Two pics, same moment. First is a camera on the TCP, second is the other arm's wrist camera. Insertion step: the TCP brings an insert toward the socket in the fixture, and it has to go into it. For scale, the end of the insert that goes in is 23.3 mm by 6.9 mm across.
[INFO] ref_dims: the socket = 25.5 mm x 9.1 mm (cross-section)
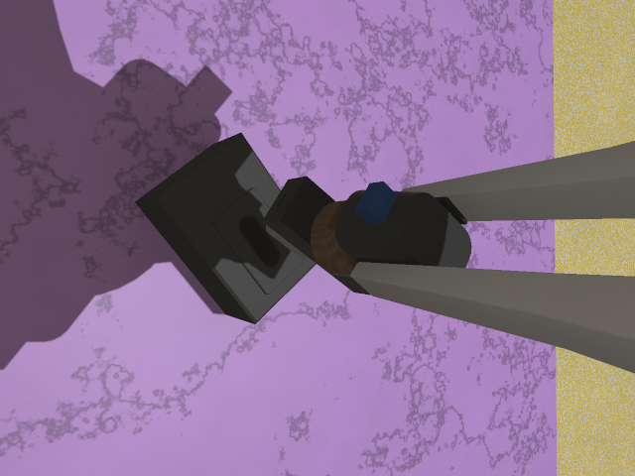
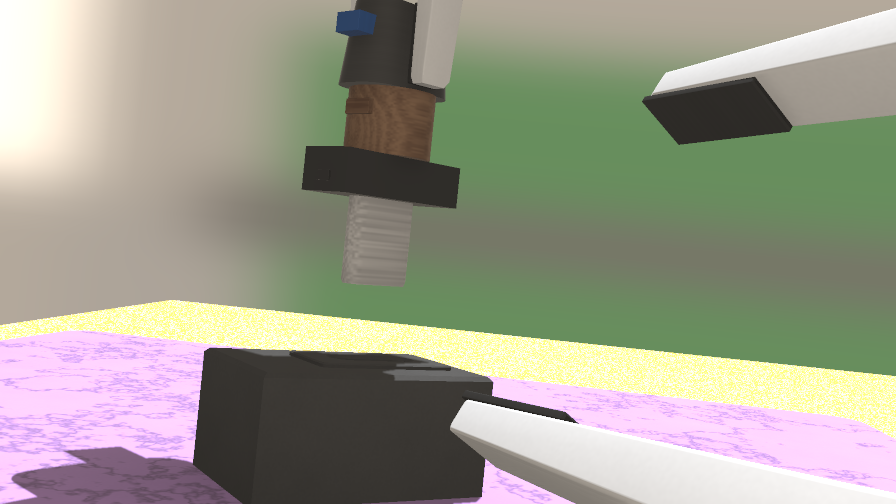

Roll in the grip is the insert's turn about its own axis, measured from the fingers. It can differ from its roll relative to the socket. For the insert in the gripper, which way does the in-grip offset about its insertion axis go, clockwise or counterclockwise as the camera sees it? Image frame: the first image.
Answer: counterclockwise
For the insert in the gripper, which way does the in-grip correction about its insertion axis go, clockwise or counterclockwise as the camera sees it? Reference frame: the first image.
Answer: clockwise
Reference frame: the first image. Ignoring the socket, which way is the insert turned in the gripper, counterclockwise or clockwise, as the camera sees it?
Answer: It's turned counterclockwise in the gripper.
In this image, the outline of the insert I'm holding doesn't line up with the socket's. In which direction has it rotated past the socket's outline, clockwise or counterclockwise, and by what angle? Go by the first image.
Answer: Counterclockwise, 17°.
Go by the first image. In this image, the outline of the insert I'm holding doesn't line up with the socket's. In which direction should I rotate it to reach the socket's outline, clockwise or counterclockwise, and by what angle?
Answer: Clockwise, 17°.
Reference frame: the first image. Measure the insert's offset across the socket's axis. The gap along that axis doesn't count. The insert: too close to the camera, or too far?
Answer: Too far
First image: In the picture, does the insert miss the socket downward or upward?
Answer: It misses upward in the picture.
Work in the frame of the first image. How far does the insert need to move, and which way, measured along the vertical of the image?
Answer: 1.7 mm toward the bottom
